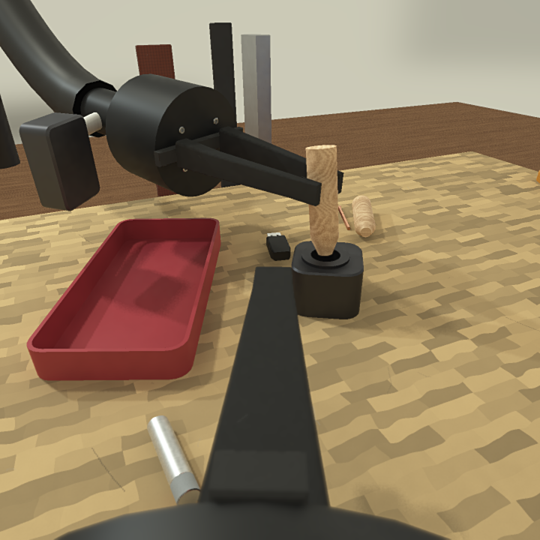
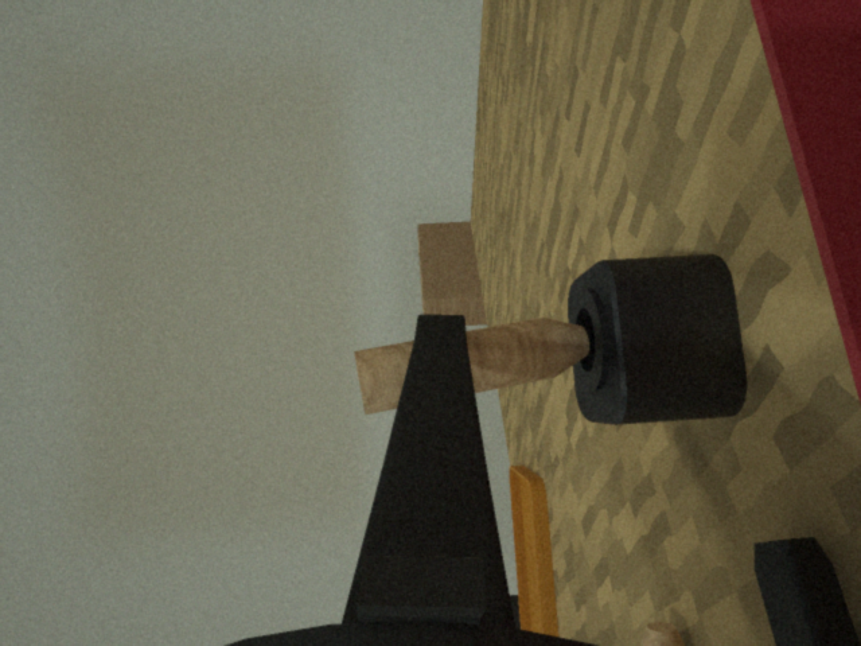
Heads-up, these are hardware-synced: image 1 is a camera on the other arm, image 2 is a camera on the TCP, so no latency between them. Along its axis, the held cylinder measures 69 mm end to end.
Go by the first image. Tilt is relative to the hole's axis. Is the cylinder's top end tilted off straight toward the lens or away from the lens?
Away from the lens, 7 degrees.

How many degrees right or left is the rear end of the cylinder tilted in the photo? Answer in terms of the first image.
5° left.

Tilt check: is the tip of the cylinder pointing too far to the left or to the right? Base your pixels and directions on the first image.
right
